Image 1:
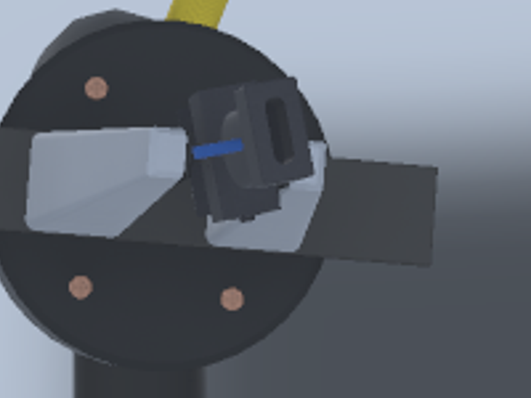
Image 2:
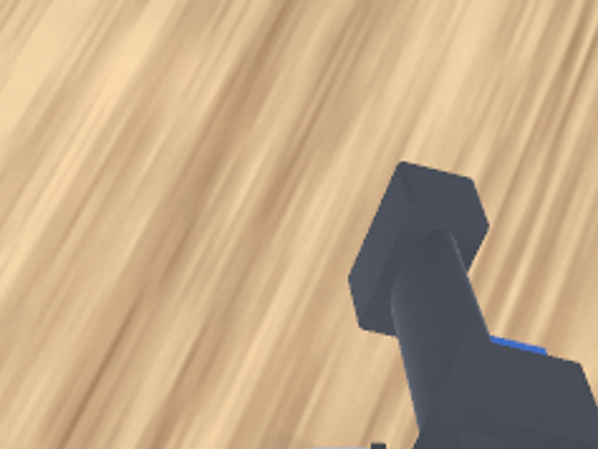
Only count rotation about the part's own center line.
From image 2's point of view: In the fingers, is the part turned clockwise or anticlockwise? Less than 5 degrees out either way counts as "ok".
Clockwise

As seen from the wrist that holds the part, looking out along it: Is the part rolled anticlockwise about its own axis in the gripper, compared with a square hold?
No

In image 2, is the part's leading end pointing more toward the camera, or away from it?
Away

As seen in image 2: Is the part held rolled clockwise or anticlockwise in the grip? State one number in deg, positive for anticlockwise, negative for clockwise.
-15.7
